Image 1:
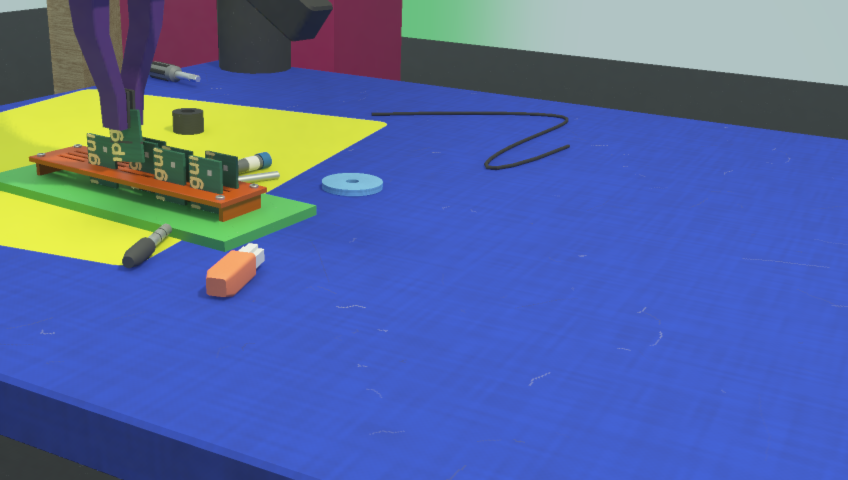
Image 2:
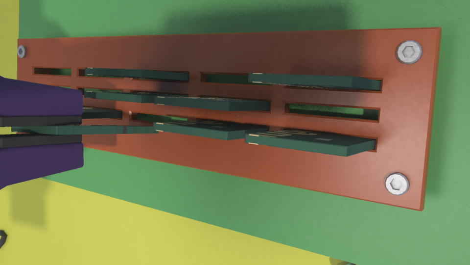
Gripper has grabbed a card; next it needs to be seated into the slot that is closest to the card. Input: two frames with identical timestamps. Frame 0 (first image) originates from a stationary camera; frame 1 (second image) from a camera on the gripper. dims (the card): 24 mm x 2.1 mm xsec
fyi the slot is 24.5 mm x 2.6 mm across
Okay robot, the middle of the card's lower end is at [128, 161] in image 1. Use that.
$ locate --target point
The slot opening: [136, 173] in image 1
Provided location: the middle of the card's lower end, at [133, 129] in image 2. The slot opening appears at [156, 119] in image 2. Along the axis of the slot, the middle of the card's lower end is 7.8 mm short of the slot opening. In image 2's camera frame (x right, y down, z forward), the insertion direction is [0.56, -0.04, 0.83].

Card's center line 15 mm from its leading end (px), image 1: [126, 137]
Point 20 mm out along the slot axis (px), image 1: [134, 141]
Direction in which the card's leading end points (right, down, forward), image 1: [0.03, 0.97, 0.26]
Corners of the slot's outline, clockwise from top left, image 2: [130, 112], [186, 118], [185, 126], [130, 119]
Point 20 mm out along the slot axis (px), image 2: [107, 120]
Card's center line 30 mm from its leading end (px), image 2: [39, 129]
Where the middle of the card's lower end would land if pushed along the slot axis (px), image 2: [151, 127]
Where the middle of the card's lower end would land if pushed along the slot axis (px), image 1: [129, 173]

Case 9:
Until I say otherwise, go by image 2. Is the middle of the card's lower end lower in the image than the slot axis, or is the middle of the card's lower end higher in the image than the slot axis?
Lower

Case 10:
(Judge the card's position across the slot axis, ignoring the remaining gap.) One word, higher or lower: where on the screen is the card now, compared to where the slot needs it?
lower

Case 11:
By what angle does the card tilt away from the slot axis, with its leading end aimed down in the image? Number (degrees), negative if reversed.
3

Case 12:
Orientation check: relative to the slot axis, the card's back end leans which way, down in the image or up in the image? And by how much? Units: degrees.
Up, 3 deg

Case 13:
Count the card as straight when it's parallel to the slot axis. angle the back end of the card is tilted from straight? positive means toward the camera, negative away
-6°

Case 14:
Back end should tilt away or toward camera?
toward

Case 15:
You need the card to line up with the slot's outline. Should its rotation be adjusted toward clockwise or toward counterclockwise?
It should be adjusted toward clockwise.

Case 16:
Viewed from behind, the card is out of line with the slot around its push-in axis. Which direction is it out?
Counterclockwise

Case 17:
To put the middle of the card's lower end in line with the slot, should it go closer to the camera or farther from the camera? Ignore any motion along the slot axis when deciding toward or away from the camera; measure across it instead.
Closer

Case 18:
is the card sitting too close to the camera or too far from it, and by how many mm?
too far from the camera, 2.6 mm

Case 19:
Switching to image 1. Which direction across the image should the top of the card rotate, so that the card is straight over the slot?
Right

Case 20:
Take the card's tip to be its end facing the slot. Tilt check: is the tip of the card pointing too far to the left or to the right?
right

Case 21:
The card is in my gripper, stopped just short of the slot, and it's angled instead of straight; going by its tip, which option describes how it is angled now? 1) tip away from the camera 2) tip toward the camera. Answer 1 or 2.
2

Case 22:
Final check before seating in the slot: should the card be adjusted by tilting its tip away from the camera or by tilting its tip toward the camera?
It should be adjusted by tilting its tip 6° away from the camera.
